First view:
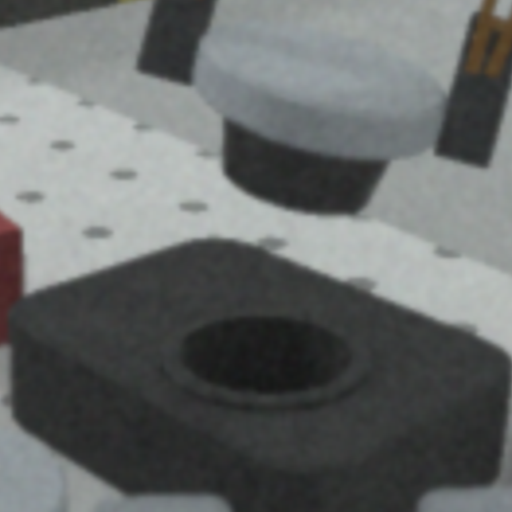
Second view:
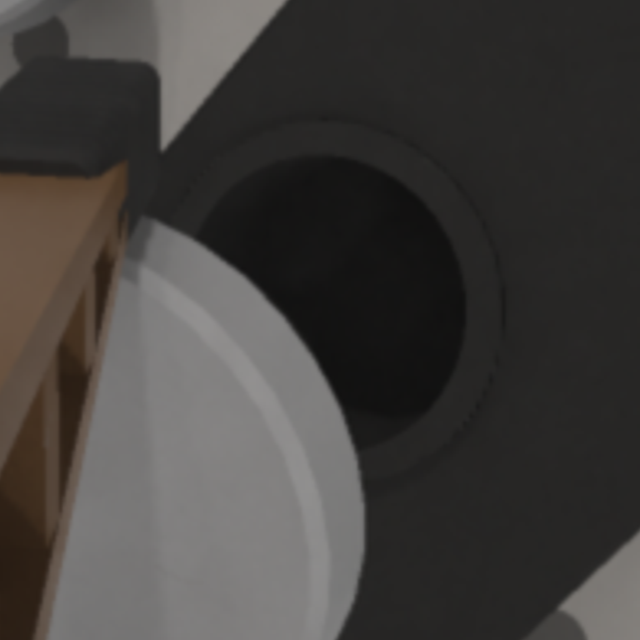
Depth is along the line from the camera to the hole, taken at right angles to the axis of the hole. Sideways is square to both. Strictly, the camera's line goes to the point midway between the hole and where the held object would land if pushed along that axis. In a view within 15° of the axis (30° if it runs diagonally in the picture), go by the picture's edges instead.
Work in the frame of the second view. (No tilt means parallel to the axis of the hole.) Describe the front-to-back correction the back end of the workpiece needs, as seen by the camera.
Leaning toward the camera
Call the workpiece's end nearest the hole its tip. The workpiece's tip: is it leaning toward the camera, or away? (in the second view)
toward
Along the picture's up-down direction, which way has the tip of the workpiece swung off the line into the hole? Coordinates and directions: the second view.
Upward
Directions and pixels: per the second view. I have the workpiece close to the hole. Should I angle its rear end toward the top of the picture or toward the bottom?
Top
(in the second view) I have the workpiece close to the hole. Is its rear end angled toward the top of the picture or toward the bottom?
Bottom
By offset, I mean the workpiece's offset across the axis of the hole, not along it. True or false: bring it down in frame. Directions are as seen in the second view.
False
